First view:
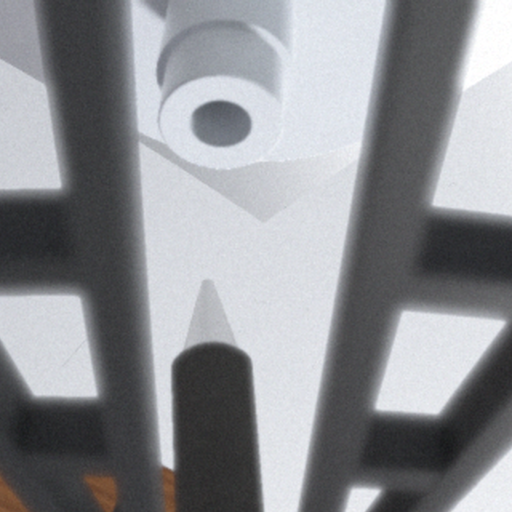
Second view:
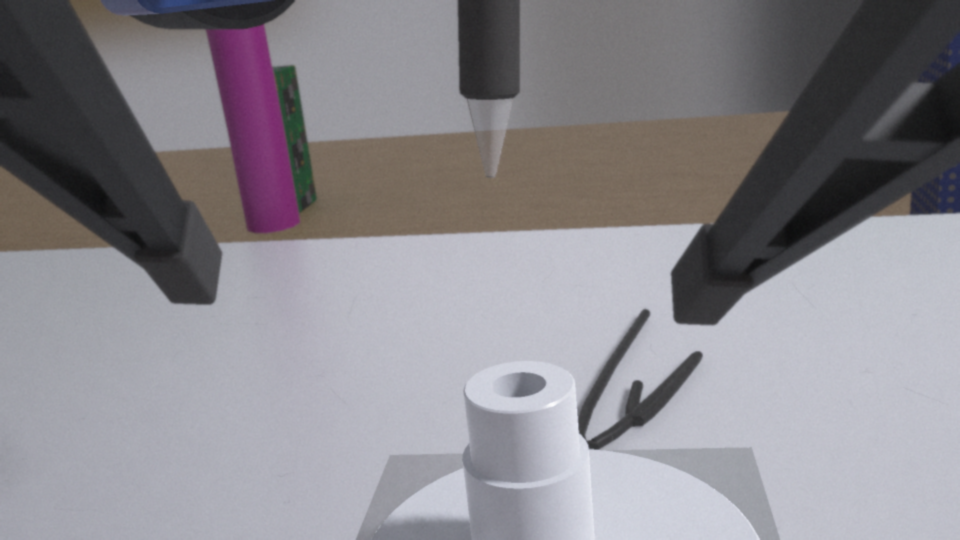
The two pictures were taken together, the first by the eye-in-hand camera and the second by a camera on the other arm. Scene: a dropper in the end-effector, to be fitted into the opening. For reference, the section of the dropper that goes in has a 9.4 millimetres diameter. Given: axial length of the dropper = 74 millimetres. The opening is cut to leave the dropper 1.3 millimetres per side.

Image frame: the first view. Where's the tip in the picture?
(207, 282)

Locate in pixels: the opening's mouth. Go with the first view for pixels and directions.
(220, 124)

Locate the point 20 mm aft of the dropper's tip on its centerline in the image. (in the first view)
(212, 384)

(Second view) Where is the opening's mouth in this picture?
(518, 384)

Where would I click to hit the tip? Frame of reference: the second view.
(490, 176)

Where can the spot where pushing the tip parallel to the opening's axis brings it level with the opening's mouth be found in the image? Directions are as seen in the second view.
(510, 378)

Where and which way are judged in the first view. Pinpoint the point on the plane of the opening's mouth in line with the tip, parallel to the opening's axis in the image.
(222, 110)

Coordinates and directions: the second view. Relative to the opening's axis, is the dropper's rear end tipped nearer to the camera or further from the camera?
further

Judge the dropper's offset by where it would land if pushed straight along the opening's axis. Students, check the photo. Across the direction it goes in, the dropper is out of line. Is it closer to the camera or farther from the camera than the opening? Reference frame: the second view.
Farther

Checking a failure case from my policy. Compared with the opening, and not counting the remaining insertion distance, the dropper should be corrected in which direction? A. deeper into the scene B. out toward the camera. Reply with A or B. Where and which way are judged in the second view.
B

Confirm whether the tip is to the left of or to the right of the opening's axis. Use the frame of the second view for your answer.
left

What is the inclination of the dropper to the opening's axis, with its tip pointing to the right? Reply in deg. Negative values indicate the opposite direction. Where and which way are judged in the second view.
-4.8

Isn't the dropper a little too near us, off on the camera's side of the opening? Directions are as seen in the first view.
Yes
